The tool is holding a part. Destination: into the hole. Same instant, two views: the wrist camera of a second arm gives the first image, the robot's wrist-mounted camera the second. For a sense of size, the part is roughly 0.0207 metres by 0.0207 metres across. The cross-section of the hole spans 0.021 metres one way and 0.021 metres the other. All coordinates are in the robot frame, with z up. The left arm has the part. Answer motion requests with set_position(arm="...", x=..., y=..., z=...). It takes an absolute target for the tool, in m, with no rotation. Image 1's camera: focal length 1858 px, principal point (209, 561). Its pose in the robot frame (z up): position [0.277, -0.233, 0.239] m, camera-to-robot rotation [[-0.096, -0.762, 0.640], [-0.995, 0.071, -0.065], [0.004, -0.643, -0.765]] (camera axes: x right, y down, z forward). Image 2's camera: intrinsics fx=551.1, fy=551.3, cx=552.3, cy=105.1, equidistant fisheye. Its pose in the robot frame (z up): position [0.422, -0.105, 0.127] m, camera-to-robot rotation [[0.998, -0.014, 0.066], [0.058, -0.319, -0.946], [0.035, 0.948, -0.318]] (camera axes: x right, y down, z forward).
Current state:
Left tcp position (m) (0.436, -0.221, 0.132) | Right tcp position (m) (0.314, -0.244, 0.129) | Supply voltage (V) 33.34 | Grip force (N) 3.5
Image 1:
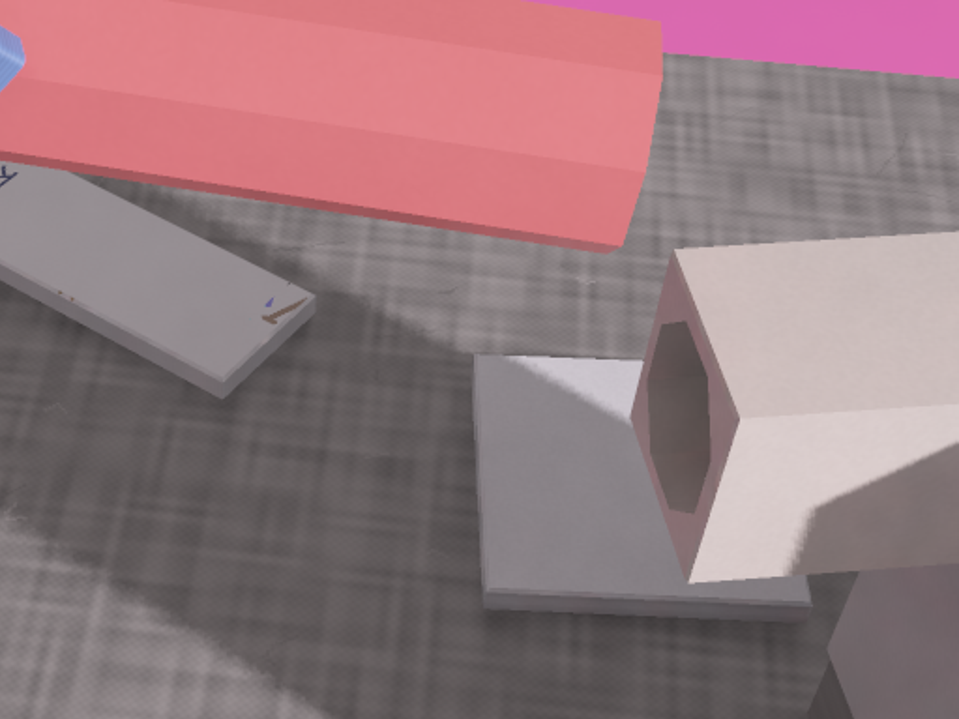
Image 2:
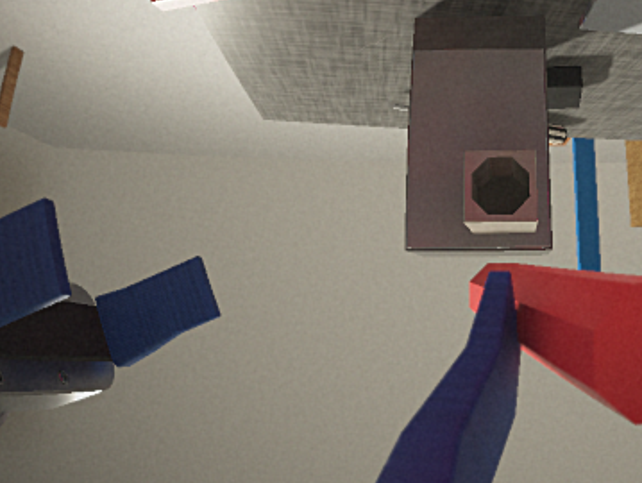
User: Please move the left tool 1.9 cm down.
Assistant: set_position(arm="left", x=0.436, y=-0.221, z=0.113)

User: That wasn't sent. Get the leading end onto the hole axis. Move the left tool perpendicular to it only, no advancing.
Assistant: set_position(arm="left", x=0.436, y=-0.221, z=0.094)

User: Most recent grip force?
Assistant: 3.5 N
